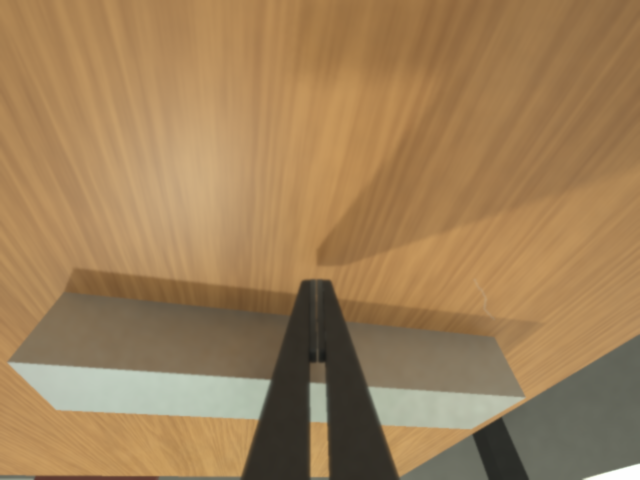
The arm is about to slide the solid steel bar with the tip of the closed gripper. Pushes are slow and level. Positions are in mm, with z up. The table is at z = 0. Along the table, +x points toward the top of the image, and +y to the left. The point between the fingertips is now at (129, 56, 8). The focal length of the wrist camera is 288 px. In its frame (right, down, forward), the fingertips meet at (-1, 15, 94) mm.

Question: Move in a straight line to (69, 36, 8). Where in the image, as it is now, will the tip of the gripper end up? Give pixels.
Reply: (361, 368)

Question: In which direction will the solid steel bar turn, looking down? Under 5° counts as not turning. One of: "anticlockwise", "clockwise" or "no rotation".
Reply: clockwise
